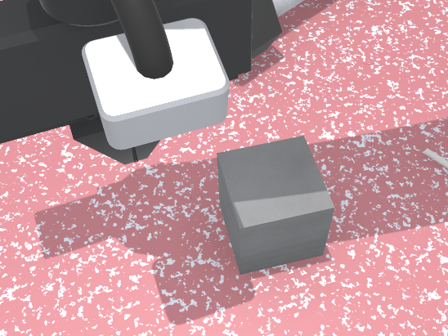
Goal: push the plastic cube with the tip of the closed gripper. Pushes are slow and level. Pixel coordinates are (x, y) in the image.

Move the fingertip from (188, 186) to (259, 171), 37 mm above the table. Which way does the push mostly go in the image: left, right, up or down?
right

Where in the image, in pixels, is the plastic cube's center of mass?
(271, 205)

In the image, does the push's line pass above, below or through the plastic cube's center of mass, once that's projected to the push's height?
Above it

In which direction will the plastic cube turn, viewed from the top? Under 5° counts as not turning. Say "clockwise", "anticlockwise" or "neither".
clockwise
